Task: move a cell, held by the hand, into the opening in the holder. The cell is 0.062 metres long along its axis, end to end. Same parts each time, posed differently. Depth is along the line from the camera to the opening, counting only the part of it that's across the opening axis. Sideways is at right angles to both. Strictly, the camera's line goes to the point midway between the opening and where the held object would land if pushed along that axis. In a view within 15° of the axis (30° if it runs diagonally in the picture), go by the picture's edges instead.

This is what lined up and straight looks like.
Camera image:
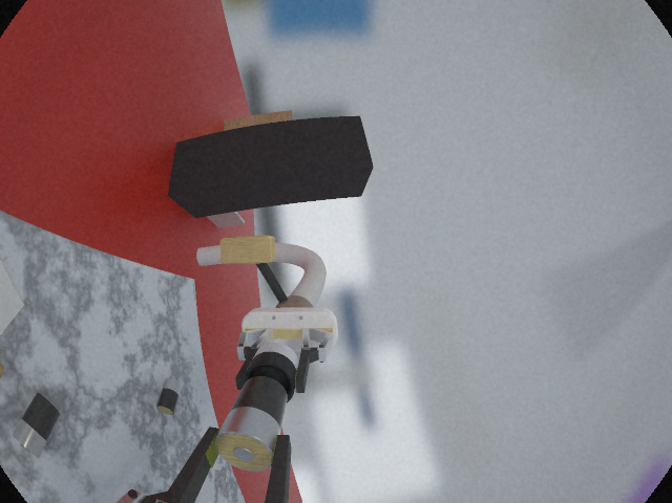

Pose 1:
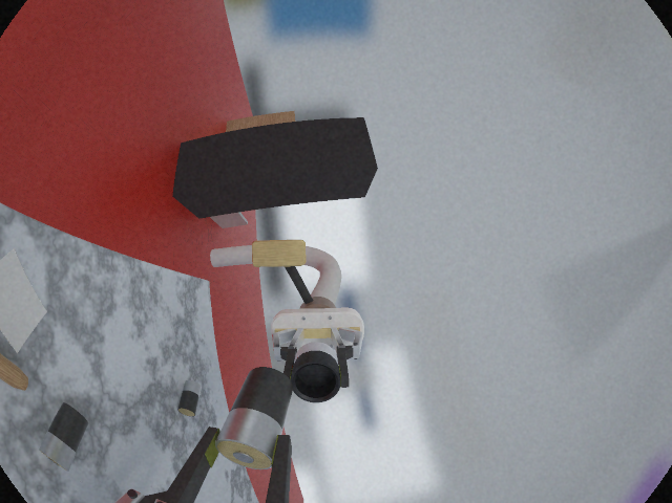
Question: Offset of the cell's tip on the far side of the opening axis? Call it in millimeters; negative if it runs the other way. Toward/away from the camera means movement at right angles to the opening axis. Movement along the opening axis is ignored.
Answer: -8.9
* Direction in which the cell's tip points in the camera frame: [0.04, -0.25, 0.97]

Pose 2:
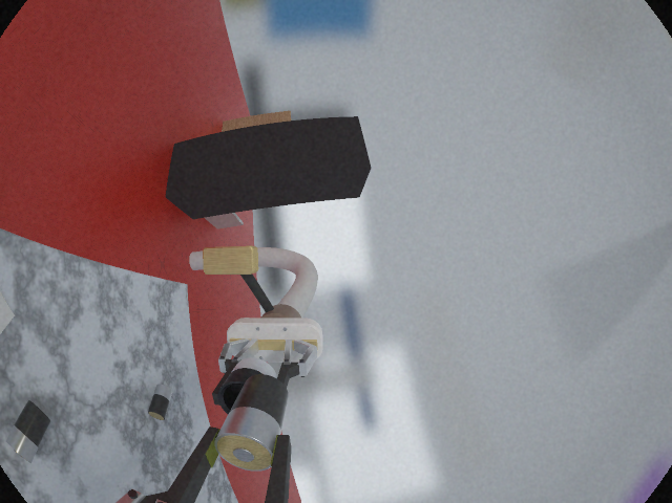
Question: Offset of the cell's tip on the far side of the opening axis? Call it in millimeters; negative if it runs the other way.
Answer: -21.2
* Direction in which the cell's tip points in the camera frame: [-0.04, -0.06, 1.00]

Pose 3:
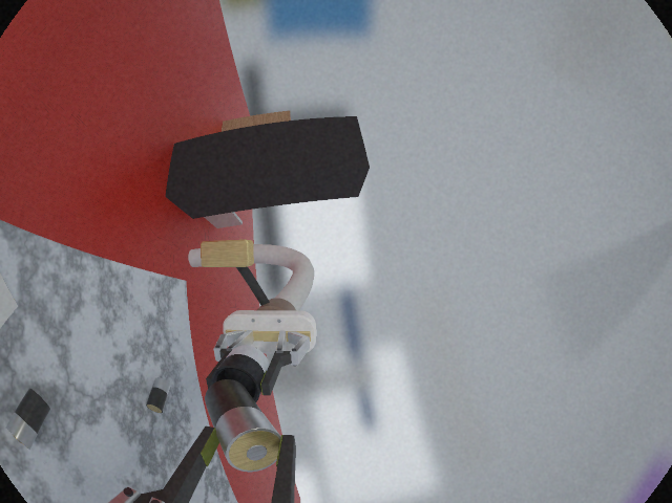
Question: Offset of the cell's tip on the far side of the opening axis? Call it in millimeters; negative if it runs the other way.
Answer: -2.6
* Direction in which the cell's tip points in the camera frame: [-0.59, 0.02, 0.80]

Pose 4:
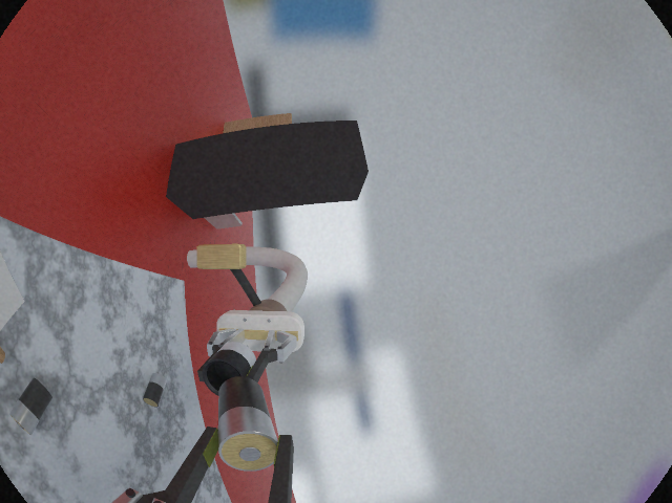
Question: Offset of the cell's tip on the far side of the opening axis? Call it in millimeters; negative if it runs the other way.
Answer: -21.8
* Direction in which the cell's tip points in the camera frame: [-0.39, -0.01, 0.92]

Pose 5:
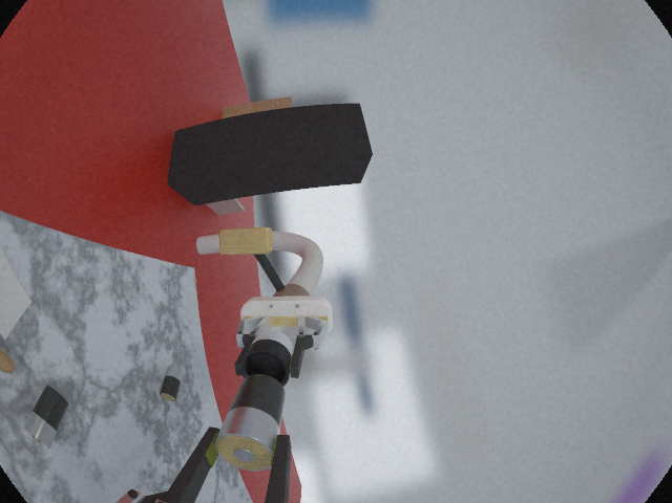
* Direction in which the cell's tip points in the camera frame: [-0.08, -0.07, 0.99]

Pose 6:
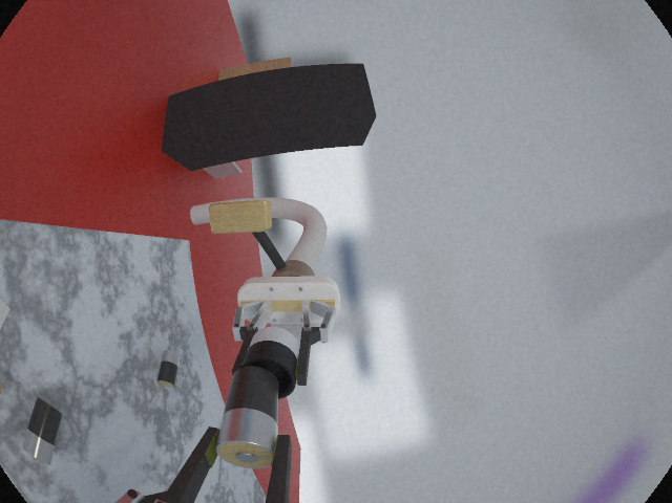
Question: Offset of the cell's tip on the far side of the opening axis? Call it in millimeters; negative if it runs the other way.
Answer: 2.8
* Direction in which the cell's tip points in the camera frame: [-0.16, -0.25, 0.96]

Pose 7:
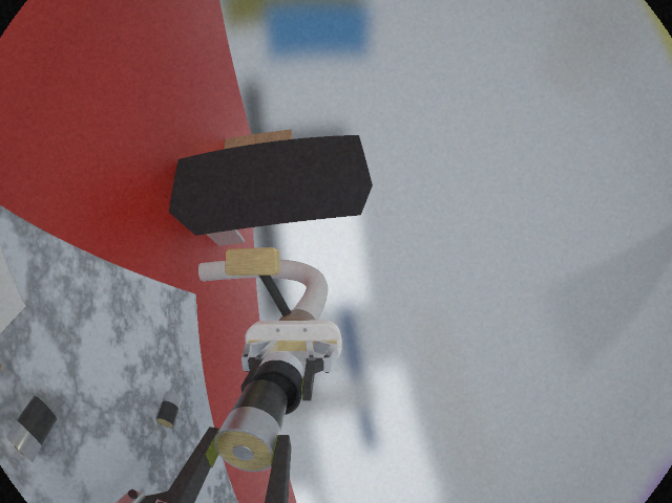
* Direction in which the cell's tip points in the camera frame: [-0.06, 0.06, 1.00]
